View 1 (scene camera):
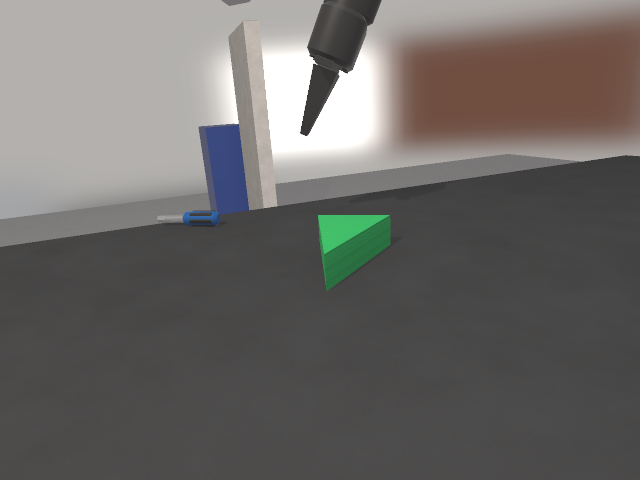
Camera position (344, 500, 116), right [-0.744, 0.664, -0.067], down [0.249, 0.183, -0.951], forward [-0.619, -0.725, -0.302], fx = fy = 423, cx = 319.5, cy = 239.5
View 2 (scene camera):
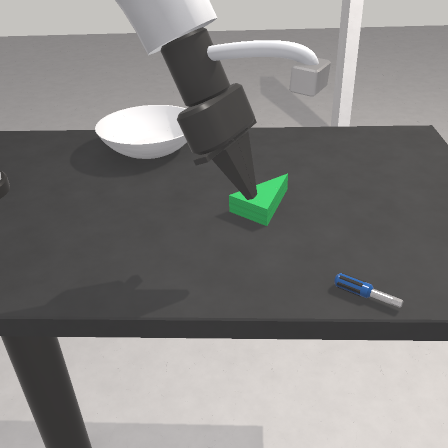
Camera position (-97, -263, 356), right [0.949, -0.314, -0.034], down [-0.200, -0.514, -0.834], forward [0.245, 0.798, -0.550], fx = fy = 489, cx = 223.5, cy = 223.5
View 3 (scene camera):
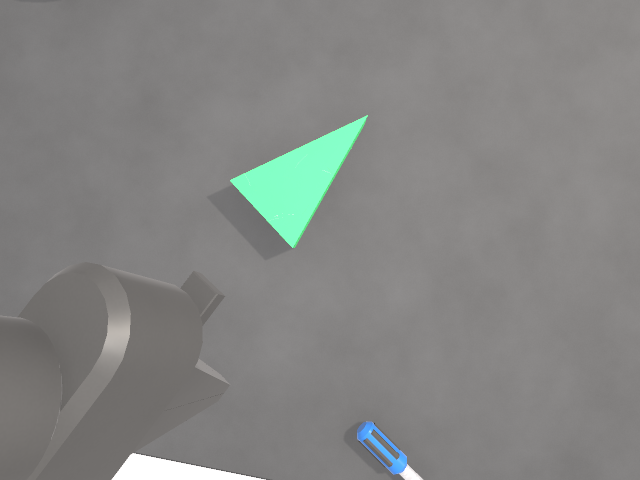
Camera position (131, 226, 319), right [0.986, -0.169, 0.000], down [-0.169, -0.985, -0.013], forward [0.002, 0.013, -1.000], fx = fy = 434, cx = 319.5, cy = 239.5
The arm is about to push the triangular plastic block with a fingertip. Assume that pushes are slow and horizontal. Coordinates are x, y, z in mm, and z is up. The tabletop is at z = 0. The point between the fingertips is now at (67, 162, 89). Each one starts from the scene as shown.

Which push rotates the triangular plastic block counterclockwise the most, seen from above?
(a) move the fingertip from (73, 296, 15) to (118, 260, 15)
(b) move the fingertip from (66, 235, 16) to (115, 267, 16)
(a)

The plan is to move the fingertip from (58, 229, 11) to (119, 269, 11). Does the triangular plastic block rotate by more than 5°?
No

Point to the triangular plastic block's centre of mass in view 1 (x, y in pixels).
(346, 241)

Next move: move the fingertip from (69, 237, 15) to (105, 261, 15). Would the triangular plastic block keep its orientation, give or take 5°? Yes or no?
Yes

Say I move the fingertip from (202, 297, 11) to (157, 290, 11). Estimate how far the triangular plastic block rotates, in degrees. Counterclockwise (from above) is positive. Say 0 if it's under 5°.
22

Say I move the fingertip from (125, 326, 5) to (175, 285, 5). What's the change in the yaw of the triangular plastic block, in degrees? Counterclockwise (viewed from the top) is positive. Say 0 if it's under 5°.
-24

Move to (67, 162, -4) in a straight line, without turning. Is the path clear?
No

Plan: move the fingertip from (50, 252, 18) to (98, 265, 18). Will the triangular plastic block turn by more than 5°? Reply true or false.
false

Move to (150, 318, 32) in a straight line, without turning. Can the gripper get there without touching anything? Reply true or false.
true

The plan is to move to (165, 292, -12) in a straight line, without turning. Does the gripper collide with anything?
Yes

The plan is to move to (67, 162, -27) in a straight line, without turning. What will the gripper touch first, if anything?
The table
